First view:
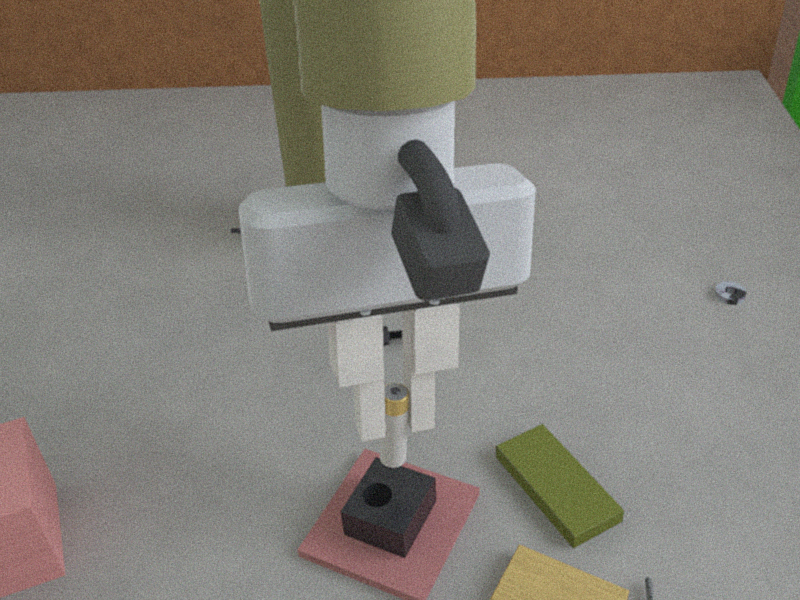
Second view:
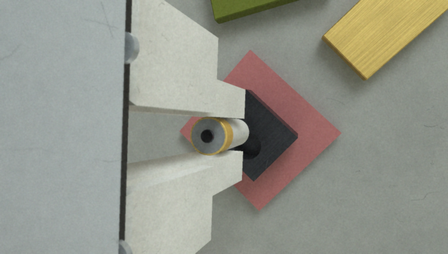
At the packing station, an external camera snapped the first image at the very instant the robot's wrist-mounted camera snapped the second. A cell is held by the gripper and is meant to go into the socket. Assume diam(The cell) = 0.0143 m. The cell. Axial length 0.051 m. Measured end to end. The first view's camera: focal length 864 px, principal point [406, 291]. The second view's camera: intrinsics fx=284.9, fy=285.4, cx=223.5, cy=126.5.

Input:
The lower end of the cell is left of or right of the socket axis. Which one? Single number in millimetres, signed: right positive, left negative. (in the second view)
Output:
-2.1
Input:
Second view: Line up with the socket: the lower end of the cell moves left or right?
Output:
Right
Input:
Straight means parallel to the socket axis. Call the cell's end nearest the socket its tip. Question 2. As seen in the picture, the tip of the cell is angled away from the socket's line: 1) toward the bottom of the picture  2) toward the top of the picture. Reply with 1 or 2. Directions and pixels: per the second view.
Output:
1
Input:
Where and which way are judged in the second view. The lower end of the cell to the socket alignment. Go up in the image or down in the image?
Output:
Down
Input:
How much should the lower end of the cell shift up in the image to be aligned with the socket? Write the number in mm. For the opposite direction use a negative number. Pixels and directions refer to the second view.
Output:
-11.3
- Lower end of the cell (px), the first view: [393, 458]
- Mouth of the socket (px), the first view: [377, 495]
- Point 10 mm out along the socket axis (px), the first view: [376, 483]
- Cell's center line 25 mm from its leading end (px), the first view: [394, 425]
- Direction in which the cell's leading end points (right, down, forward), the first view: [-0.03, 0.80, 0.60]
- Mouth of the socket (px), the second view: [247, 145]
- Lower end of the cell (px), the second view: [236, 132]
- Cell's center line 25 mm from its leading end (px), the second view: [224, 133]
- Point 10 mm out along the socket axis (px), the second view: [244, 148]
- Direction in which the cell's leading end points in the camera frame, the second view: [0.25, -0.01, 0.97]
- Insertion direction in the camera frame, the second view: [0.24, -0.09, 0.96]
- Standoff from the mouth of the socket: 24.8 mm
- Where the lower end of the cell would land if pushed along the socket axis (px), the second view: [244, 127]
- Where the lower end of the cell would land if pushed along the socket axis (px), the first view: [395, 486]
